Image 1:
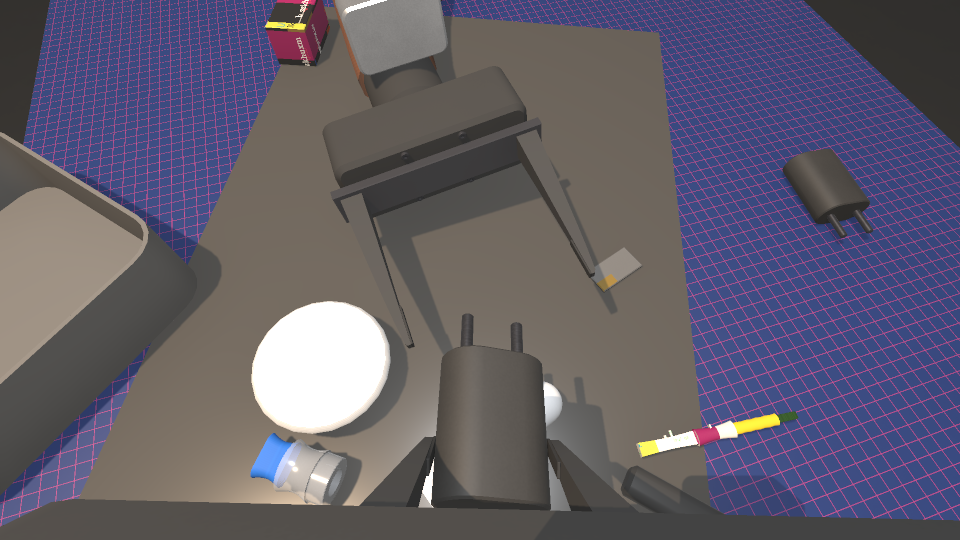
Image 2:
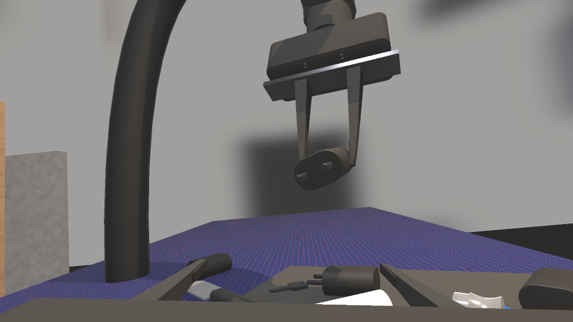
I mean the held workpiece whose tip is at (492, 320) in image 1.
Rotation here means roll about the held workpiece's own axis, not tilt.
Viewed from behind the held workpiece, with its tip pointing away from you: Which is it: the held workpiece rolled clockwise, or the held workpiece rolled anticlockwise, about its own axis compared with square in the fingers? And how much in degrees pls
clockwise, 17°
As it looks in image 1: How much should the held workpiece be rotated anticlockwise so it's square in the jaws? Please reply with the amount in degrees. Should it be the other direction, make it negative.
+17
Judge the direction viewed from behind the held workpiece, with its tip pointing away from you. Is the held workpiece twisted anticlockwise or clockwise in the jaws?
clockwise
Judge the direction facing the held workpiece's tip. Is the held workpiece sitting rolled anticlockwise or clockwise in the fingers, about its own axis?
anticlockwise
